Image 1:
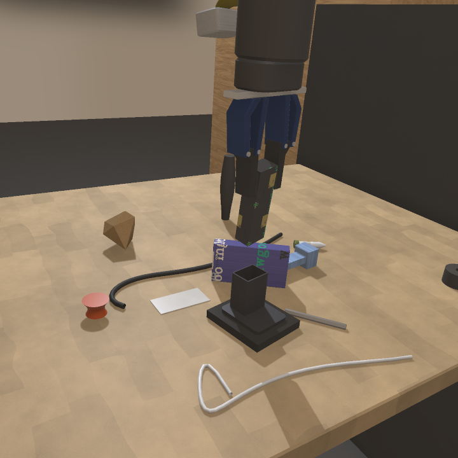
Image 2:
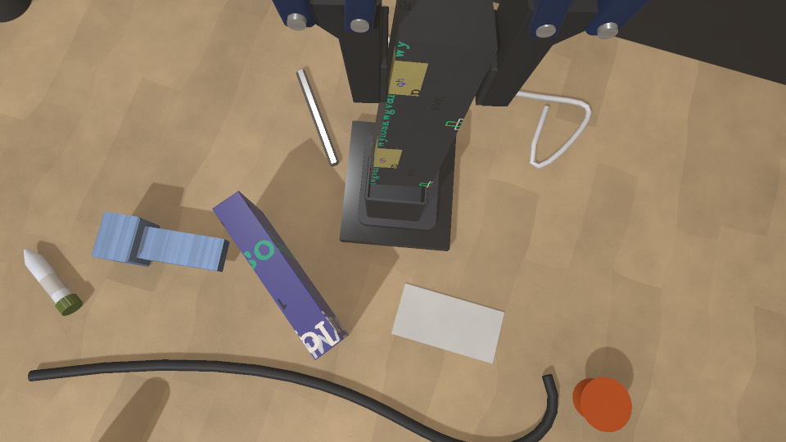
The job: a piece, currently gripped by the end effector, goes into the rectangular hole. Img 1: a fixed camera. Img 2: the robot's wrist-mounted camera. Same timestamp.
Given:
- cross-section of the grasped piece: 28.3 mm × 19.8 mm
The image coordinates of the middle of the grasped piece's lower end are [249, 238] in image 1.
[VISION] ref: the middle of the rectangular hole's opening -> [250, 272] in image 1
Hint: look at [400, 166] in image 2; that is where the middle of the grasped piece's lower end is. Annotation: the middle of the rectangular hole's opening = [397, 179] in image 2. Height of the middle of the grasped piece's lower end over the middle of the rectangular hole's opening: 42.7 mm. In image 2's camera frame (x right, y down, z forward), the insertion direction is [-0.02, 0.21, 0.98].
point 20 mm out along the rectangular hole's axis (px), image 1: [251, 257]
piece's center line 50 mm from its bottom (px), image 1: [255, 200]
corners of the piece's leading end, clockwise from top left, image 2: [371, 146], [429, 150], [430, 187], [370, 184]
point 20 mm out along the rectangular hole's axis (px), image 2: [399, 168]
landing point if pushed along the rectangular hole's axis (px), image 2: [396, 190]
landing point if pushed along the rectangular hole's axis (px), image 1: [246, 270]
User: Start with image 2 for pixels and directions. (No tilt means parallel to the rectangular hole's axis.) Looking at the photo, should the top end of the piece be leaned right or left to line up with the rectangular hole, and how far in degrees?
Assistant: Left, 4°
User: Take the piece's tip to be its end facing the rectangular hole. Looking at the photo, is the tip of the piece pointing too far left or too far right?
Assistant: It's pointing too far left.
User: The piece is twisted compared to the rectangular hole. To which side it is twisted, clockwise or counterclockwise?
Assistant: Counterclockwise
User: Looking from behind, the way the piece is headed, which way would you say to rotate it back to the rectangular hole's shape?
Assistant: Clockwise.
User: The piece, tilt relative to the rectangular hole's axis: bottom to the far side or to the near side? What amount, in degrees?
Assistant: near side, 10°
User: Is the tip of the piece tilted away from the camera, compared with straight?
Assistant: No
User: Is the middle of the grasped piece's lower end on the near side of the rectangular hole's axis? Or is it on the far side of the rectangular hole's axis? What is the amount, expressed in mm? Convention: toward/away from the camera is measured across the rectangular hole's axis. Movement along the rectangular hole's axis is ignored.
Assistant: near side, 6.4 mm
